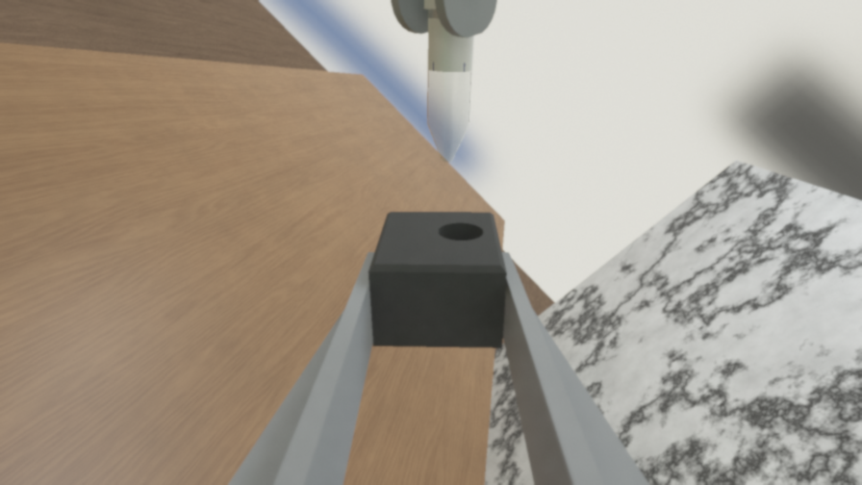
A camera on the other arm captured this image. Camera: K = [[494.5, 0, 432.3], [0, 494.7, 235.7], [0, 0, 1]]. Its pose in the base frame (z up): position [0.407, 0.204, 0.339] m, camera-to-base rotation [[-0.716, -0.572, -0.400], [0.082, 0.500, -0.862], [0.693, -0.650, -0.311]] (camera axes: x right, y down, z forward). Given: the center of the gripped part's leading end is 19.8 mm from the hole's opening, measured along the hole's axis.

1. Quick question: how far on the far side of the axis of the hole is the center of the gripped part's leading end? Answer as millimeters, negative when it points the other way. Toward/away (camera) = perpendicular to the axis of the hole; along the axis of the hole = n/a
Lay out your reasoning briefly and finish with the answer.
Tip at x=446, y=160, hole at x=460, y=231
Gap along the axis ≈ 19.8 mm
Pushed straight in, it lands at x=446, y=226
Its miss has a component of 5.2 px further from the camera
Scale that way ≈ 1.32 px/mm
Offset = 5.2 / 1.32 = 3.9 mm
Answer: 3.9
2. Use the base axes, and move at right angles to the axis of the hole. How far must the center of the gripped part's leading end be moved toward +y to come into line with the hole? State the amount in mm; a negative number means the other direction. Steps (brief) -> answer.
Move to the right ≈ 4.1 mm, along [-0.71, 0.12, 0.70]
Move further from the camera ≈ -3.9 mm, along [-0.17, -0.99, 0.00]
y: 4.1 × 0.12 + -3.9 × -0.99 = 4.4 mm
Answer: 4.4
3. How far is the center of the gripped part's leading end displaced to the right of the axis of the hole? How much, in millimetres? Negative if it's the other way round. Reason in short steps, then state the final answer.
Tip at x=446, y=160, hole at x=460, y=231
Gap along the axis ≈ 19.8 mm
Pushed straight in, it lands at x=446, y=226
Its miss has a component of 14.2 px to the left
Scale that way ≈ 3.43 px/mm
Offset = 14.2 / 3.43 = 4.1 mm
Answer: -4.1
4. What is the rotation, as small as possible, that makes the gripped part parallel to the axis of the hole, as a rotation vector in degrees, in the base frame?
[1, 1, -1]
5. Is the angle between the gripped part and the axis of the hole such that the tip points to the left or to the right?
Left
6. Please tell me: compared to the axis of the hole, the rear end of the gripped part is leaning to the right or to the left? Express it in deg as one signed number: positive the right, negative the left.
2
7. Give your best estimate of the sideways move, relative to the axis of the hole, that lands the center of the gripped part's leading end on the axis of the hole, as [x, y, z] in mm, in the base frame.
[-2.3, 4.4, 2.9]
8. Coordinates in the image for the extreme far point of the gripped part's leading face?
x=447, y=159
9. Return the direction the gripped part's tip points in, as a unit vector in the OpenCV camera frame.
[-0.02, 0.91, 0.42]
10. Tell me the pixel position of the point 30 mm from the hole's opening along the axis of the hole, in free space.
x=462, y=126
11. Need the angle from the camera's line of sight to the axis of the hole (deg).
67
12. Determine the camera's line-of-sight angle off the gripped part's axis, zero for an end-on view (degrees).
74
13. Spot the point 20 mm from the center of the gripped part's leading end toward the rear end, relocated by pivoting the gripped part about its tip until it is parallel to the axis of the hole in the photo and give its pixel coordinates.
x=447, y=86
